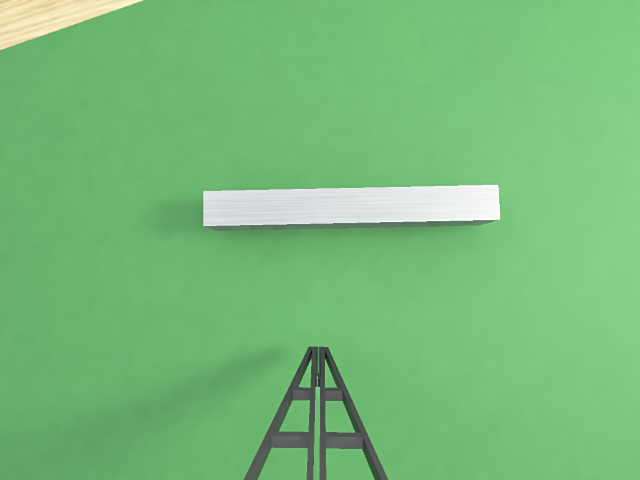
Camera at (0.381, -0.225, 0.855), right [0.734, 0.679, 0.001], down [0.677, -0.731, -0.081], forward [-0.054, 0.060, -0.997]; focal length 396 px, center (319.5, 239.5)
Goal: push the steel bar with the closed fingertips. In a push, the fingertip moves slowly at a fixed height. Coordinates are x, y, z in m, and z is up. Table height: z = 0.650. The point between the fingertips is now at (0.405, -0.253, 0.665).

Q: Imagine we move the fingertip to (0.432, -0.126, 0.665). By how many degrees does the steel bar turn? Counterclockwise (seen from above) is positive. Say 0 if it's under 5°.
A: 0
